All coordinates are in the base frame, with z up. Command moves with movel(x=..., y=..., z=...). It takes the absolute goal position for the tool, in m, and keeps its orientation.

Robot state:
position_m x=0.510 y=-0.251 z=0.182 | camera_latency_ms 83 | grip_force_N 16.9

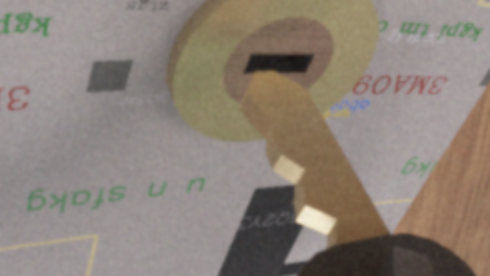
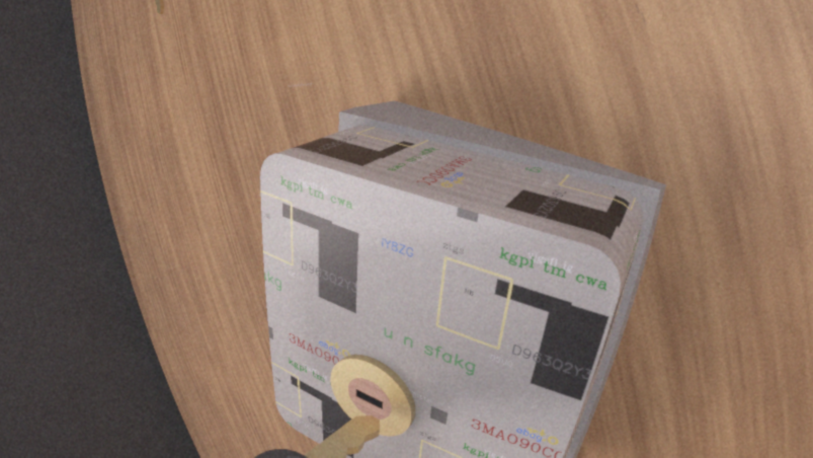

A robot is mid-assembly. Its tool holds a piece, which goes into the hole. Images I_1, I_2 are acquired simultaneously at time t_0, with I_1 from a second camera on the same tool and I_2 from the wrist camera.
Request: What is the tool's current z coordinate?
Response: 0.182 m
